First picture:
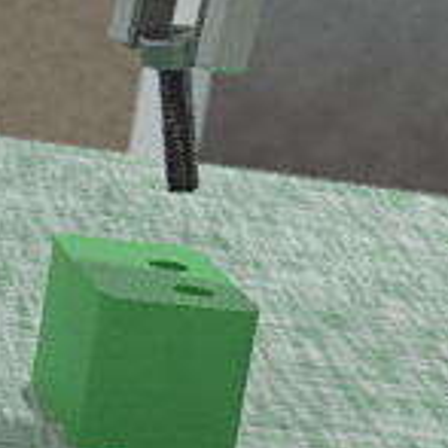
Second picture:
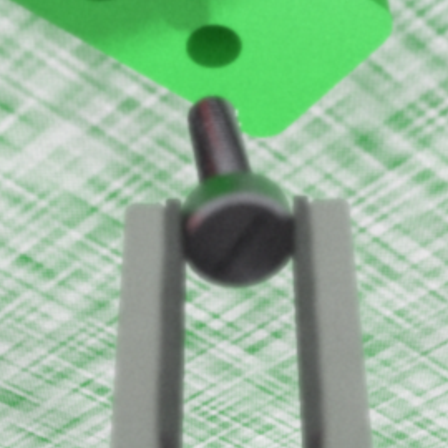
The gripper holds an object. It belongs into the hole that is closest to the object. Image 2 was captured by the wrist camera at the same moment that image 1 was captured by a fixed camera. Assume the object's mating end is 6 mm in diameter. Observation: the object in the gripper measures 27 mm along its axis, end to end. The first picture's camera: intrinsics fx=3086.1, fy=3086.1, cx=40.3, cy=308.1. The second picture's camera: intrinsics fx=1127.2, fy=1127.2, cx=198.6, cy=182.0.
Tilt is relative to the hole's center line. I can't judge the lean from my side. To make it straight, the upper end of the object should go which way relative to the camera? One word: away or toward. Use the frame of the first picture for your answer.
away

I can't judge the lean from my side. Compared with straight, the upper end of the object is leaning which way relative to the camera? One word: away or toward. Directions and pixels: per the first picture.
toward

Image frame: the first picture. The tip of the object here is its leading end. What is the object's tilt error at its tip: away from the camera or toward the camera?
The tip is off by 9° away from the camera.

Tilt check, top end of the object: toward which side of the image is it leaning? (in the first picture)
Left

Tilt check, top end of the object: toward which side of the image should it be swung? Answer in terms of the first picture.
Right

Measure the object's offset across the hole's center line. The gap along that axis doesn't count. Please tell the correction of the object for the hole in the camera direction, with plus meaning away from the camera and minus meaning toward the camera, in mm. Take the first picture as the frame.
+0.7 mm

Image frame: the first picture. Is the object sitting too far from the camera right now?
No

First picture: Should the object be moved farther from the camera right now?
Yes
